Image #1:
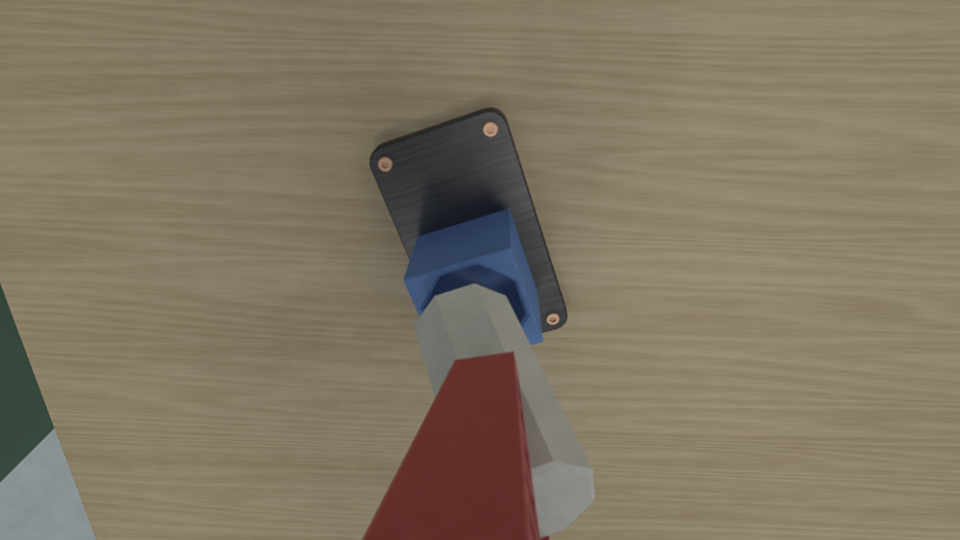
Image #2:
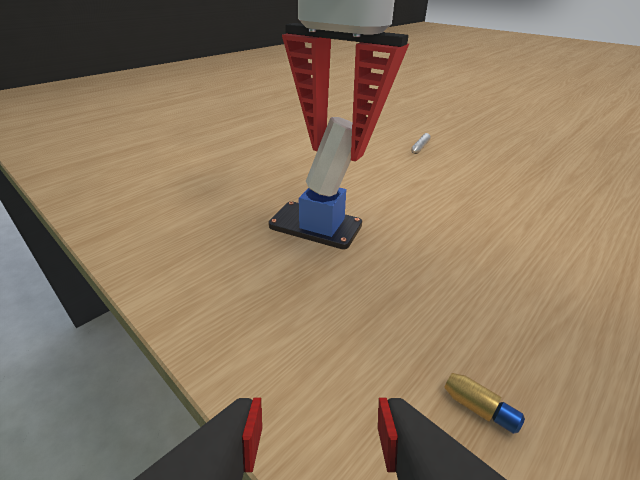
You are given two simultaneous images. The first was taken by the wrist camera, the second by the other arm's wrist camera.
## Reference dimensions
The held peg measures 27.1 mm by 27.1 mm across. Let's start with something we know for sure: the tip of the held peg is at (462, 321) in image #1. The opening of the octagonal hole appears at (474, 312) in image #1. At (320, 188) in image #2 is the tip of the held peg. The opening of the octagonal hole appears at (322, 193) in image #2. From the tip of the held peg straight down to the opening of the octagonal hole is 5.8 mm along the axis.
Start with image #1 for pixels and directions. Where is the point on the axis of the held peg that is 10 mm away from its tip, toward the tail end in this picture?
(471, 345)

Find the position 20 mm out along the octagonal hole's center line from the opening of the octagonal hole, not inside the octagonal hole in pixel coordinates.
(471, 349)

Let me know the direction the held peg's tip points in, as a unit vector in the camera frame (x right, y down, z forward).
[-0.28, -0.58, 0.76]

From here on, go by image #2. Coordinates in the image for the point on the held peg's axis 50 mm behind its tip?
(342, 135)

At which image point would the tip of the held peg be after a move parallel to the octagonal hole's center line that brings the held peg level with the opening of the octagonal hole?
(320, 194)

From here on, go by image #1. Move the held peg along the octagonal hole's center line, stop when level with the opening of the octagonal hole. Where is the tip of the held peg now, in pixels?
(463, 311)

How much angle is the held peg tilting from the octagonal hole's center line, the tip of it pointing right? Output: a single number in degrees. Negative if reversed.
-19

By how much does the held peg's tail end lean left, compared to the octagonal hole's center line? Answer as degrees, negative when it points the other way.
-19

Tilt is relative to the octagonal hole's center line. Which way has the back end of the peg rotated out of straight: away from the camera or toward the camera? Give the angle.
Away from the camera, 10°

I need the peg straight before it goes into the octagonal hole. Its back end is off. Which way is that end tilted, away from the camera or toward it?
Away from the camera.
